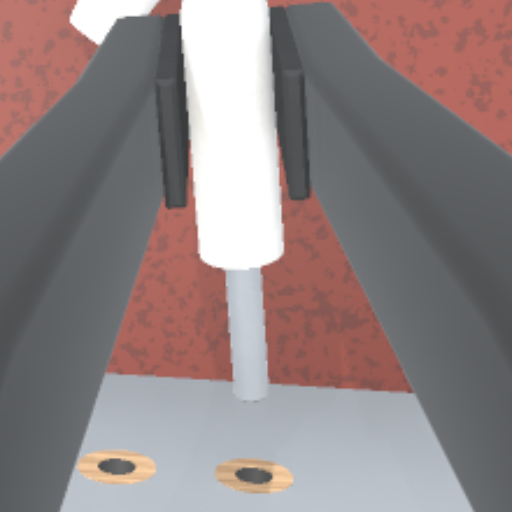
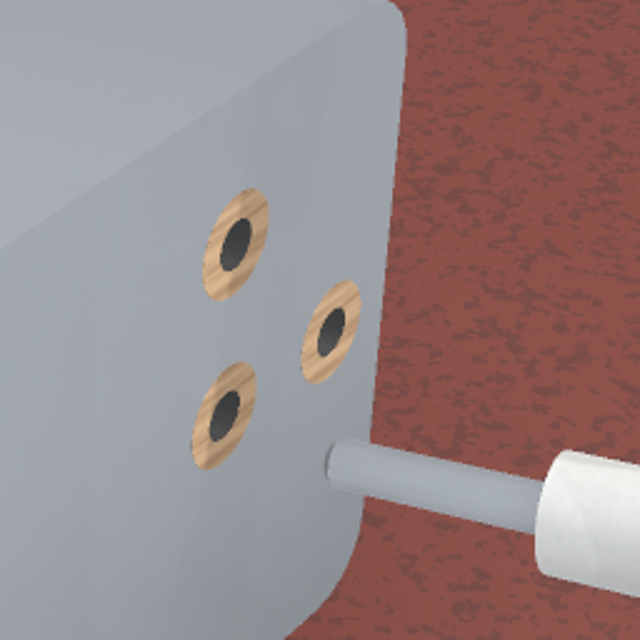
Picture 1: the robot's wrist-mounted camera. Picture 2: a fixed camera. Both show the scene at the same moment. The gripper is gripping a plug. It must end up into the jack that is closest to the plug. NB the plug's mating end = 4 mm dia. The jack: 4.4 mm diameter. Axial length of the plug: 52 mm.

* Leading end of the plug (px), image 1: [252, 396]
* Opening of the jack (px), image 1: [254, 475]
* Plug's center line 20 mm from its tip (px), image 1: [240, 235]
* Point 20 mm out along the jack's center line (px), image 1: [266, 309]
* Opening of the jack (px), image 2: [224, 415]
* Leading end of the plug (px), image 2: [331, 460]
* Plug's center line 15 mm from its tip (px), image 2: [518, 503]
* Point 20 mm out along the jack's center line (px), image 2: [447, 516]
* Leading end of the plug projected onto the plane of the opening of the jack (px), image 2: [229, 415]
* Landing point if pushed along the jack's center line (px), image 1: [246, 473]
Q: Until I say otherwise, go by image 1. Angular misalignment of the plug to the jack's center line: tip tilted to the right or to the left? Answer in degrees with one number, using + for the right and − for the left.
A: 7
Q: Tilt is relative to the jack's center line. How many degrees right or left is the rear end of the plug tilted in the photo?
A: 7° left.
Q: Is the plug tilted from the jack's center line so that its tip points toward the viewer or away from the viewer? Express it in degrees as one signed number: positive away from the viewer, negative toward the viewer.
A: 8
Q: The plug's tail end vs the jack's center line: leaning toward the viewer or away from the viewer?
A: Toward
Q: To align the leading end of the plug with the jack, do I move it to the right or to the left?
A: Right
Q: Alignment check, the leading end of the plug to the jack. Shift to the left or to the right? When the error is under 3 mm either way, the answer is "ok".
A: ok
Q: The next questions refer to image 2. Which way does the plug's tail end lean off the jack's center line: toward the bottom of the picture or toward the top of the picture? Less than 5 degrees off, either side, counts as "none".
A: Up
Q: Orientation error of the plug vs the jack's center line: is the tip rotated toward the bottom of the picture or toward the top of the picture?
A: Down
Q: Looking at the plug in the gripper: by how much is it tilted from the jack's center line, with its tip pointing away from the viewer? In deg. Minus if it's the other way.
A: -2
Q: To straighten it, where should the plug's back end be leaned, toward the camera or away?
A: It should be leaned toward the camera.
